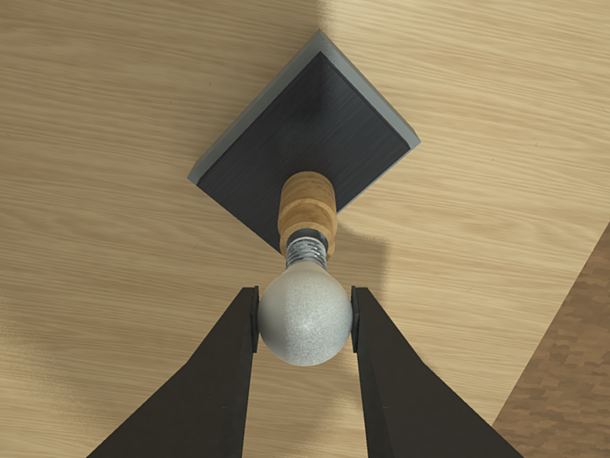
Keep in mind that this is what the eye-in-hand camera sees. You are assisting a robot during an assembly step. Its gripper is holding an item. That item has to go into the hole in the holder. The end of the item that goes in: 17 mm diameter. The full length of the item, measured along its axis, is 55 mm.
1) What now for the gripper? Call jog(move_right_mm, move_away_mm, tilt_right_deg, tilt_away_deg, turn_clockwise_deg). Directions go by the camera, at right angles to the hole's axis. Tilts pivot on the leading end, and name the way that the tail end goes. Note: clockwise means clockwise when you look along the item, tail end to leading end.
jog(0.3, -0.2, 0, -5, 0)

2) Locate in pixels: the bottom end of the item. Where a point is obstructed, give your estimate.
(306, 251)

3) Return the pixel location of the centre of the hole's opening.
(307, 246)

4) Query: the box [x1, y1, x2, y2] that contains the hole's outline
[286, 228, 328, 263]

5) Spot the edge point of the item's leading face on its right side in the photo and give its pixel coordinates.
(324, 251)

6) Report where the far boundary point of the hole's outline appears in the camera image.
(307, 263)

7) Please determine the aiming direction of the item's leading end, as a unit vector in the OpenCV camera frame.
[0.02, -0.58, 0.82]

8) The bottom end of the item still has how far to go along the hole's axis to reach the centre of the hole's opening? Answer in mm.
3.9 mm
